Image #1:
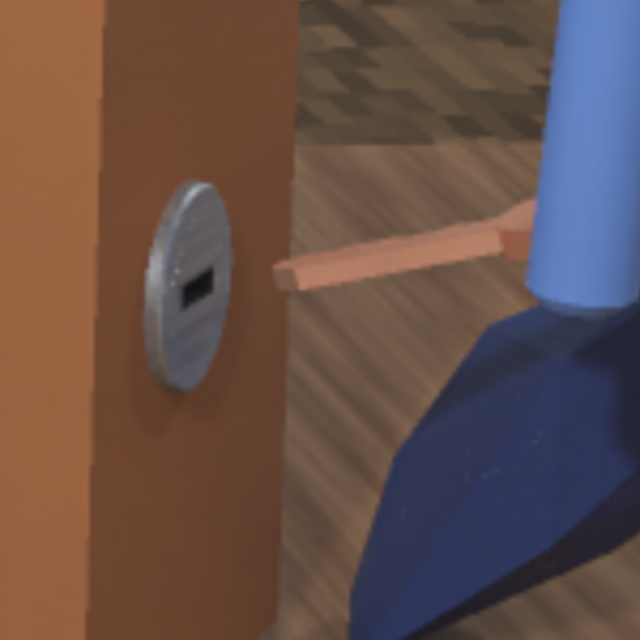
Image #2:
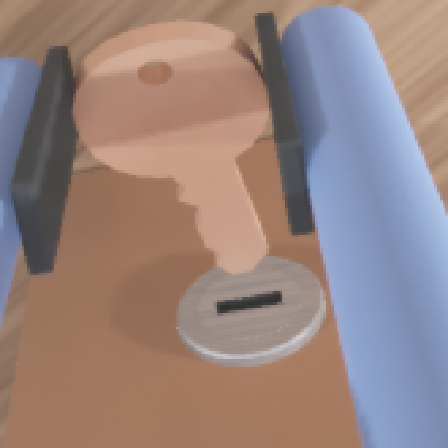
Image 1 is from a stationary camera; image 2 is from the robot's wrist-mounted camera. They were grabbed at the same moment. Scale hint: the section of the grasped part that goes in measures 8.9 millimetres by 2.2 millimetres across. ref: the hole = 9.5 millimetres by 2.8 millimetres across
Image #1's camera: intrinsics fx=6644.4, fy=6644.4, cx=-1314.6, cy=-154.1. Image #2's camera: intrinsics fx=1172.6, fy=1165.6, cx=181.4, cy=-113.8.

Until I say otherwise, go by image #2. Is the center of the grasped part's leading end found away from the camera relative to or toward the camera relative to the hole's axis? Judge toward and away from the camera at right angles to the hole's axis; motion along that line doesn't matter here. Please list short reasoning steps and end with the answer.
Image #2: tip at [241, 265], hole at [249, 302]
Image #1: tip at [278, 275], hole at [197, 288]
Let g be the gap along the axis, d the offset away from image #2's camera, and s the offset to the right in image #2
s ≈ 0.0 mm
In image #2 it looks 4.9 mm out along the axis: 0.78 g + 0.63 d = 4.9
In image #1 it looks -2.3 mm across the axis (down is positive): 0.94 d + 0.34 s = -2.3
Solving: g = 8.3 mm, d = -2.4 mm
Answer: Toward
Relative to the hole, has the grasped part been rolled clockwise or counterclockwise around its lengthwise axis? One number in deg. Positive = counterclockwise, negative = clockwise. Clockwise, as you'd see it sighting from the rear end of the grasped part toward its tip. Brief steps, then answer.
Across its tip, its midline runs from [231, 268] to [250, 263]
Matched to the hole, that would run from [231, 268] to [250, 263]
So it's rolled about 0°
Answer: 0
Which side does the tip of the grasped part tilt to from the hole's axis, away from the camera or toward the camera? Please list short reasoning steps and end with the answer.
If it were straight, the grasped part would be seen about 53° from end-on
It's seen about 37° from end-on
Its rear end leans 53 - 37 = 16° toward the camera, so its tip points away from the camera
Answer: Away
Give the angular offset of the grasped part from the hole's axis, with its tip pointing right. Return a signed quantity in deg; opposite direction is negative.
7
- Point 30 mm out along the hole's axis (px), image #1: [493, 327]
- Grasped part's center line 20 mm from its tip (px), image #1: [475, 238]
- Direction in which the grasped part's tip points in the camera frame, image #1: [-0.86, 0.21, 0.47]
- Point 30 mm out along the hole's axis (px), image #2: [210, 122]
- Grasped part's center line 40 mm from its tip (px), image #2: [157, 71]
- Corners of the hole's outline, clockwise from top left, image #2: [216, 301], [281, 290], [283, 303], [217, 314]
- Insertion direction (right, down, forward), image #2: [0.19, 0.93, 0.33]
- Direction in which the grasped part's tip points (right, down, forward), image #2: [0.28, 0.77, 0.58]
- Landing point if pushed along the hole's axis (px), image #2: [251, 314]
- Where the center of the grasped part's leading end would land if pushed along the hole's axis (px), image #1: [197, 265]
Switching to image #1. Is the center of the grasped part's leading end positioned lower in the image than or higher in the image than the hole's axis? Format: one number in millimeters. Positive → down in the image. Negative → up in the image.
-2.3
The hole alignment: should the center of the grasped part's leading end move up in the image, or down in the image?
Down
